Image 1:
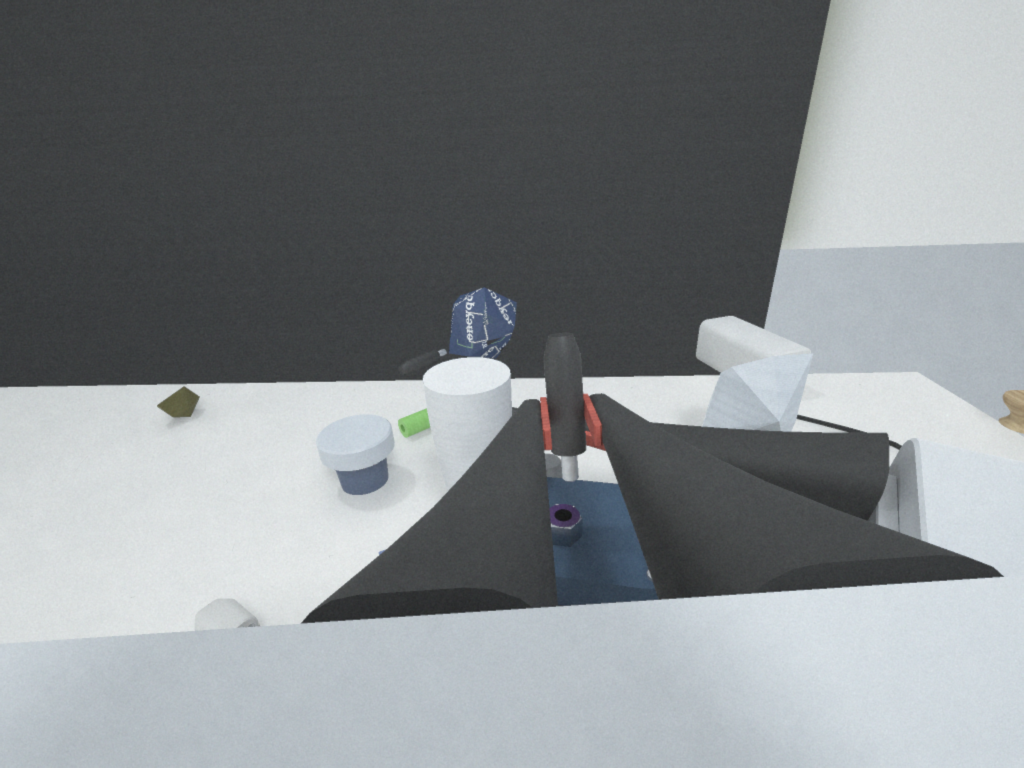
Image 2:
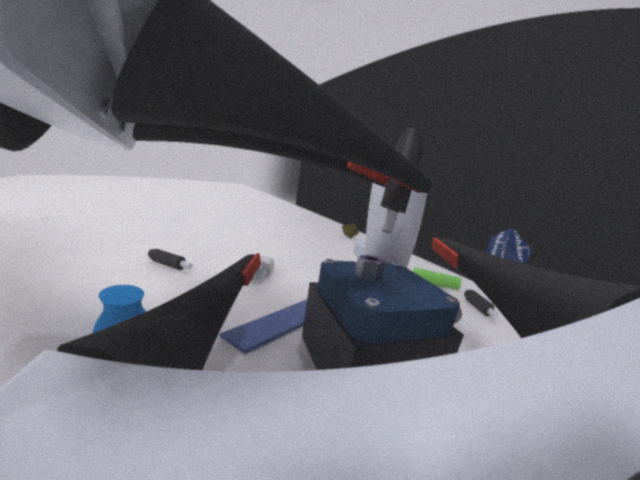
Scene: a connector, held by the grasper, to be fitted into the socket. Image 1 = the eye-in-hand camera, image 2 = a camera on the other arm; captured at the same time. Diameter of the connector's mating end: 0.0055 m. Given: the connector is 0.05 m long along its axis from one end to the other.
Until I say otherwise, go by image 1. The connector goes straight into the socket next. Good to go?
Not yet. Tilt the connector's back end 4° to the right and 12° toward the viewer, pivoting on its tip. Shift the connector 3 mm to the left and 3 mm toward the viewer. Then push it straight in.
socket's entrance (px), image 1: (563,515)
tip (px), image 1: (570,479)
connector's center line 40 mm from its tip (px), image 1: (562,364)
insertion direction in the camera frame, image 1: [0.04, 0.89, 0.45]
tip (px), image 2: (385,232)
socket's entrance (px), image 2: (371,258)
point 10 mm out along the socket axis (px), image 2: (375,237)
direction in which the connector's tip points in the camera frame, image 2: [-0.29, 0.95, 0.06]
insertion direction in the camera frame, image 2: [-0.14, 0.97, 0.21]
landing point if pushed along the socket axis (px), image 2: (380,260)
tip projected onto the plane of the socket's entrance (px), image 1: (570,509)

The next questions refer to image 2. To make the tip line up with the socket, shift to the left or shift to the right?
left
